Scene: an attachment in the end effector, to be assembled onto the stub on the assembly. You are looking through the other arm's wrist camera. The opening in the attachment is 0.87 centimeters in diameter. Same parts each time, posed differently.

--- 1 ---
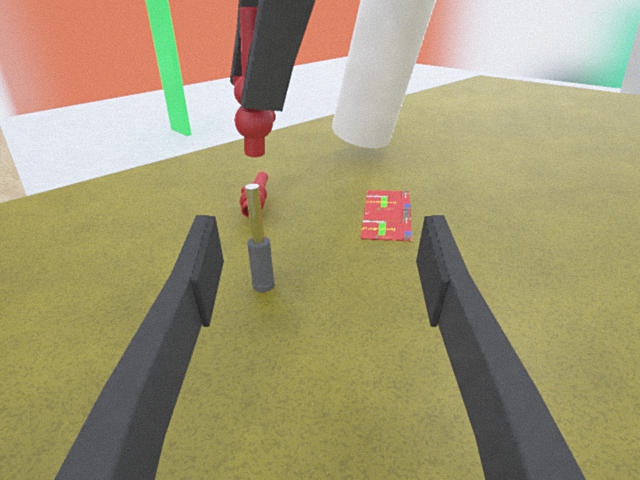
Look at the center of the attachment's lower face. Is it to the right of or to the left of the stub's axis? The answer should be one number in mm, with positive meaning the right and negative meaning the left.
3.9
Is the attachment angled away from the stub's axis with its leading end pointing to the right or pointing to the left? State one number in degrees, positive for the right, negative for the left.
-5
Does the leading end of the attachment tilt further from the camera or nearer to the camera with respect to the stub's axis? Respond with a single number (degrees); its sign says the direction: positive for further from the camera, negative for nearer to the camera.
5
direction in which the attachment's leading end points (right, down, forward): [-0.06, 0.83, 0.55]

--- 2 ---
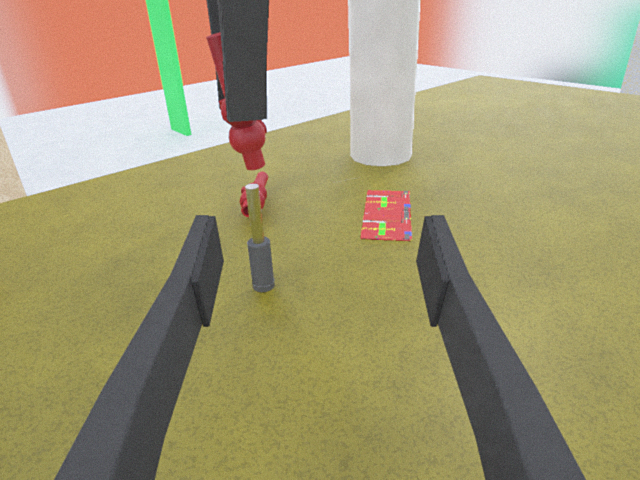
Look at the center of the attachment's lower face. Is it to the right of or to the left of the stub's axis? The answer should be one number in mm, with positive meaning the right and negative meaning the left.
3.8
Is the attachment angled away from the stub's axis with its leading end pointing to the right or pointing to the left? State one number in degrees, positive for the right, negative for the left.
10
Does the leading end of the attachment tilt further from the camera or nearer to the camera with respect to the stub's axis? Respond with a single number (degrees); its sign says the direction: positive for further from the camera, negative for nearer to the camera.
2
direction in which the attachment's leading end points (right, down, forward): [0.20, 0.82, 0.53]

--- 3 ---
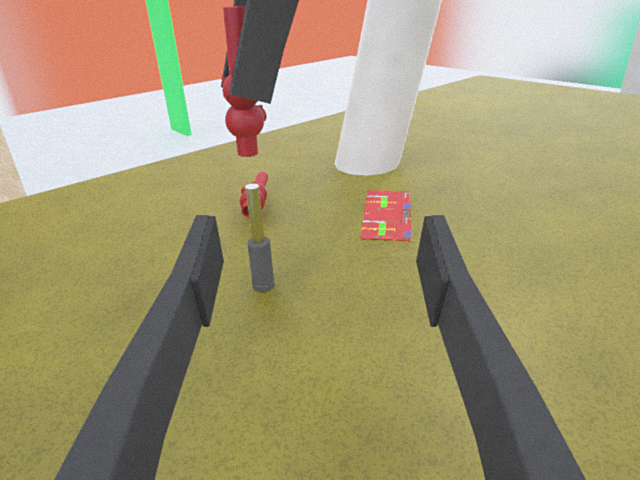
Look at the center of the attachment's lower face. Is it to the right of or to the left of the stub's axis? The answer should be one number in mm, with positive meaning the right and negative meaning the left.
-0.1
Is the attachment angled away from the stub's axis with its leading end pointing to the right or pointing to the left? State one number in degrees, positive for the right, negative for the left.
-1
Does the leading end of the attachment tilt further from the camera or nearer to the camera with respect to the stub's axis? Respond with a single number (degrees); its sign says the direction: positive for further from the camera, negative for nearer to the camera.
0
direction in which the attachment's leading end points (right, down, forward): [0.01, 0.88, 0.48]
